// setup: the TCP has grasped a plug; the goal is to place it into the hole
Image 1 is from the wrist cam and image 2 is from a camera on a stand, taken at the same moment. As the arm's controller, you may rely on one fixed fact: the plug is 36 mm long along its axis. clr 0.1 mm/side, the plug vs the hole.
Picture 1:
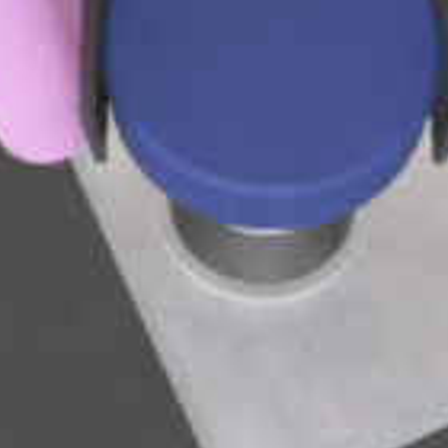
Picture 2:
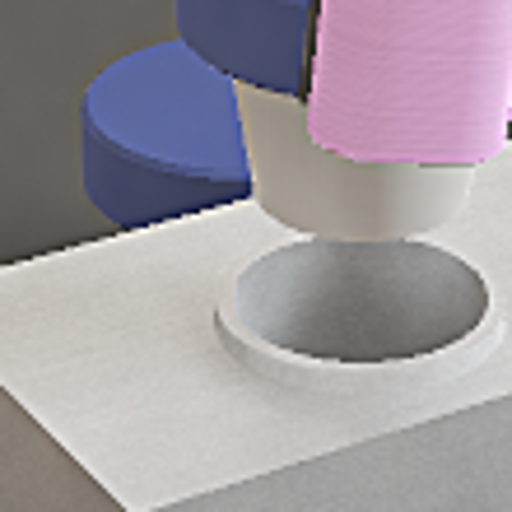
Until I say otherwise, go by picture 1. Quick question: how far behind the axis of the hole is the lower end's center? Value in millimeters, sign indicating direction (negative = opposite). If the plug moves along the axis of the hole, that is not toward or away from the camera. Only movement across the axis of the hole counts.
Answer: 0.0

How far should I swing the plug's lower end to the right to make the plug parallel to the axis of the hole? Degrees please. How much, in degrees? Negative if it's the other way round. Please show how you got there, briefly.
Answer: Lower end at [265, 157]
30 mm back along its center line: [272, 60]
If it were straight, that would be at [272, 60]
The difference has a component of 0.0 px to the right
At about 7.34 px/mm, that's 0.0 / 7.34 = 0.0 mm
Its top leans asin(0.0 / 30) = 0° that way
Final answer: 0

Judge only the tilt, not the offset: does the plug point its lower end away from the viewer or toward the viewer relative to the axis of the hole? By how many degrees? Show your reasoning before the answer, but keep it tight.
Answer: Lower end at [265, 157]
30 mm back along its center line: [272, 60]
If it were straight, that would be at [272, 60]
The difference has a component of 0.2 px toward the viewer
At about 6.41 px/mm, that's 0.2 / 6.41 = 0.0 mm
Its top leans asin(0.0 / 30) = 0° that way
Final answer: 0 degrees
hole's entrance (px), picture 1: [263, 196]
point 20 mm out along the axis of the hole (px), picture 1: [266, 144]
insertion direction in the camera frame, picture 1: [-0.07, 0.34, 0.94]
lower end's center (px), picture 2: [361, 189]
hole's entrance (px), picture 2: [360, 296]
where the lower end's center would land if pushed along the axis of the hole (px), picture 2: [360, 296]
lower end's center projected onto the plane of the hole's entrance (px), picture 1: [263, 196]
